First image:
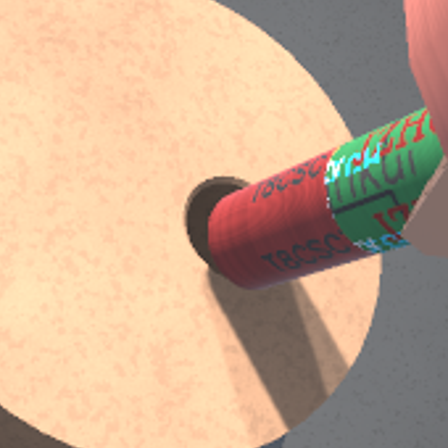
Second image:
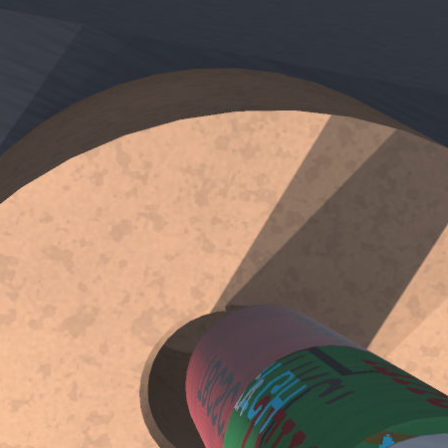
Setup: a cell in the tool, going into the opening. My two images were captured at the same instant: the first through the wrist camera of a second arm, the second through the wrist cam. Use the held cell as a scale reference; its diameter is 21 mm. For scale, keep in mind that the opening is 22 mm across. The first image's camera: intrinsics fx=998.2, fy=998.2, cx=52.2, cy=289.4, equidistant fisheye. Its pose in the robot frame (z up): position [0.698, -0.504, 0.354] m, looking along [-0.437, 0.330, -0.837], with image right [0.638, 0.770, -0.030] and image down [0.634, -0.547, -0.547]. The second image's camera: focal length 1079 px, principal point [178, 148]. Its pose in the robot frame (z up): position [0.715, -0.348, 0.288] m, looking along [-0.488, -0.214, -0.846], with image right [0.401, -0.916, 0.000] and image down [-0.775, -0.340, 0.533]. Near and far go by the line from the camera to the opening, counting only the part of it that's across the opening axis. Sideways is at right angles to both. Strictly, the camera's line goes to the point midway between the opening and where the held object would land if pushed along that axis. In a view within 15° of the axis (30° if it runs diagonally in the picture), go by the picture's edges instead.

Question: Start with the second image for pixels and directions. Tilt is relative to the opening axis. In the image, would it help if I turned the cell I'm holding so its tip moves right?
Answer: Yes

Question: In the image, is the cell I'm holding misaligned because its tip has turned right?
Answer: No

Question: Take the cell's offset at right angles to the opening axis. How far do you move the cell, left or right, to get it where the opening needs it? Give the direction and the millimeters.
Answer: 4.8 mm left

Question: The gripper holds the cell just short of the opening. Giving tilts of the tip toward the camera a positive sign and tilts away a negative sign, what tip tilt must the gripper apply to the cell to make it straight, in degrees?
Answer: +11°

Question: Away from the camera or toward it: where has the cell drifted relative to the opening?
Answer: Toward it

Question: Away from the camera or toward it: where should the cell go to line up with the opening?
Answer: Away from it

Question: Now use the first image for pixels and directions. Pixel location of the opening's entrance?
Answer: [234, 227]

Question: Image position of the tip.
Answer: [247, 241]

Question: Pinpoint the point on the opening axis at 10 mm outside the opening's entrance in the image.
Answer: [255, 210]

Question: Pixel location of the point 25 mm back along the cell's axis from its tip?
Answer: [325, 212]

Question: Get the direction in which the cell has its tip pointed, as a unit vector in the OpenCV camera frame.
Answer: [-0.44, 0.18, 0.88]

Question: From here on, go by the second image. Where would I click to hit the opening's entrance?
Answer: [229, 391]

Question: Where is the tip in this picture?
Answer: [265, 384]

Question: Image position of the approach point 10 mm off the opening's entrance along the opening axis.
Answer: [239, 422]

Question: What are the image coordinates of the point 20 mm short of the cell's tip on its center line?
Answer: [295, 417]

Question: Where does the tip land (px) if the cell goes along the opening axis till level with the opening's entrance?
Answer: [259, 371]

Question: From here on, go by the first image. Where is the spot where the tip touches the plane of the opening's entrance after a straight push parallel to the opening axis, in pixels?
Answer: [237, 249]
